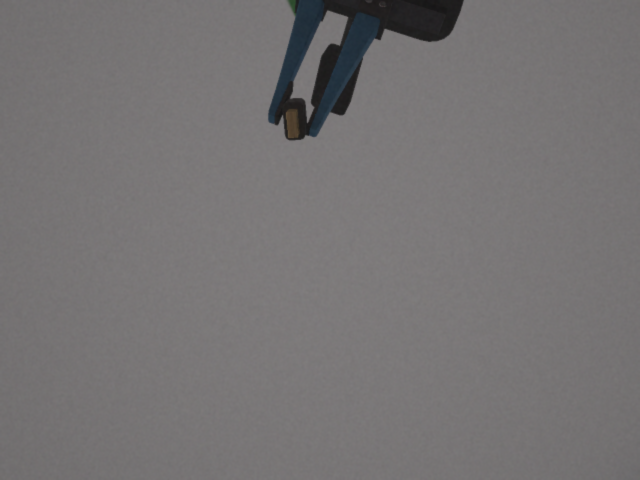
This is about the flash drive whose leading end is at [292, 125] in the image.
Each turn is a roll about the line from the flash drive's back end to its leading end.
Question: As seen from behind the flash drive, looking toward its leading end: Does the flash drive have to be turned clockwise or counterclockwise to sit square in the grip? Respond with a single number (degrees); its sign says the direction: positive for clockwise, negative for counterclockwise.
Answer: -21.1
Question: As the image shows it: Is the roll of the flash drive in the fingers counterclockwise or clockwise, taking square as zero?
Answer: Counterclockwise
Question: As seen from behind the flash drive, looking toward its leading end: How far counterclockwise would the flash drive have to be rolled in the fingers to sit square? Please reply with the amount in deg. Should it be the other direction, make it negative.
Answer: 21.1
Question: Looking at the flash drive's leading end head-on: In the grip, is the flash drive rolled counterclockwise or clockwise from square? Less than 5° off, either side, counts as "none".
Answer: Counterclockwise
